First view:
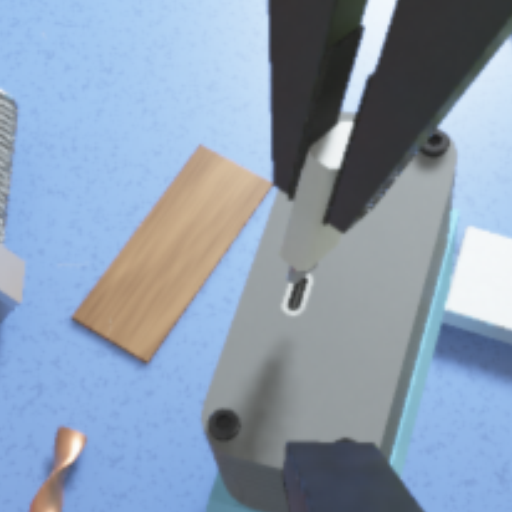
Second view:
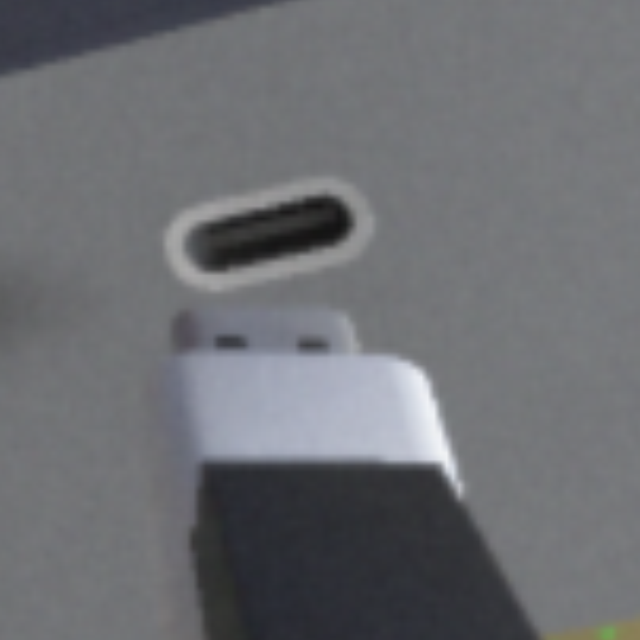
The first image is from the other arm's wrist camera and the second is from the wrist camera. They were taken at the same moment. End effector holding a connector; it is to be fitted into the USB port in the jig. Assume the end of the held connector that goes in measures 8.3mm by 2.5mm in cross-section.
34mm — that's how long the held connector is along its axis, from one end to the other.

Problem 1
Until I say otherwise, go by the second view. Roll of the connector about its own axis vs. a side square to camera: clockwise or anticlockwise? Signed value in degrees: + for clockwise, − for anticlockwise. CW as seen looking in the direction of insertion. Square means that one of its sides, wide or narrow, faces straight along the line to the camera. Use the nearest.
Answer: +15.1
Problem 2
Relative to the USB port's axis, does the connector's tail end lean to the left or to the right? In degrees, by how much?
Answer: right, 16.8°
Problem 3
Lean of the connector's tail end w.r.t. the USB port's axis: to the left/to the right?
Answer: right
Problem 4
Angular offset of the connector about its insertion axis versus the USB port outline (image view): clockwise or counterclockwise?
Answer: clockwise
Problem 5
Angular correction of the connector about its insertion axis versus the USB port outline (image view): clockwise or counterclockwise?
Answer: counterclockwise
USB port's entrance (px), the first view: (297, 293)
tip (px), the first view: (302, 271)
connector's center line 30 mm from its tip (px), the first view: (335, 161)
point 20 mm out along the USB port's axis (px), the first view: (290, 239)
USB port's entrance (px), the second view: (268, 233)
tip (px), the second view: (260, 328)
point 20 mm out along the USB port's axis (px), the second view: (198, 419)
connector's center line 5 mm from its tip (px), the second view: (274, 388)
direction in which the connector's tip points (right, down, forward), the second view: [0.00, -0.43, 0.90]
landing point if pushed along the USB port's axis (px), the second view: (285, 257)
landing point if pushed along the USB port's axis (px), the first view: (304, 292)
